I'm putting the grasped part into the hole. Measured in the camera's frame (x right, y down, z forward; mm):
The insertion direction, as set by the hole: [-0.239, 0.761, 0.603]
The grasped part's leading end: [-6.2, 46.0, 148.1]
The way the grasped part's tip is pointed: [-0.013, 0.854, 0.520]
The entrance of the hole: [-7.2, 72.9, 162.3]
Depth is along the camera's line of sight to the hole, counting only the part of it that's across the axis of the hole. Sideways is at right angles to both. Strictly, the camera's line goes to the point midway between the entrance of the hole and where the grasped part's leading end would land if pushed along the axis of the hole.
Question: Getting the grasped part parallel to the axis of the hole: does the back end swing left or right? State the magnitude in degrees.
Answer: 15° right
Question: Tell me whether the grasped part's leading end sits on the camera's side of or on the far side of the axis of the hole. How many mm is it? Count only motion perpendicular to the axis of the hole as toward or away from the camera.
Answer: 3 mm to the far side
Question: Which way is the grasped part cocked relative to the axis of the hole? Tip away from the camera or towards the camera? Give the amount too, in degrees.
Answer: 3° towards
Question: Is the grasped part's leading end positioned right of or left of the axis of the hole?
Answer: left
